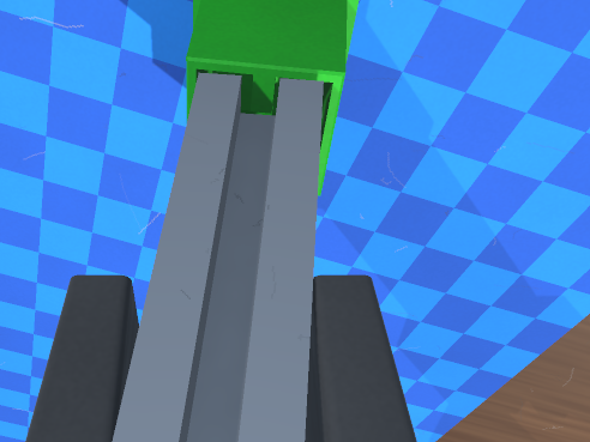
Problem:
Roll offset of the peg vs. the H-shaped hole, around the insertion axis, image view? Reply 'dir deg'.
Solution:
ccw 2

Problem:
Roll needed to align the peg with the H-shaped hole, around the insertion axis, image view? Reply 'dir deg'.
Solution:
cw 2

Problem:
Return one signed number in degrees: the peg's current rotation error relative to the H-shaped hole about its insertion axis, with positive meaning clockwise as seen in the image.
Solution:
-2

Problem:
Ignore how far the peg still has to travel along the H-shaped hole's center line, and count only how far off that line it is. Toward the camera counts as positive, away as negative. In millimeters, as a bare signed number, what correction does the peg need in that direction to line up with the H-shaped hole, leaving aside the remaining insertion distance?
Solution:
-2.4

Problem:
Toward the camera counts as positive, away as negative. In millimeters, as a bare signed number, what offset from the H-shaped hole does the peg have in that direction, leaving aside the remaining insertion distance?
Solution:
2.4

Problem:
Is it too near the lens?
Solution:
Yes
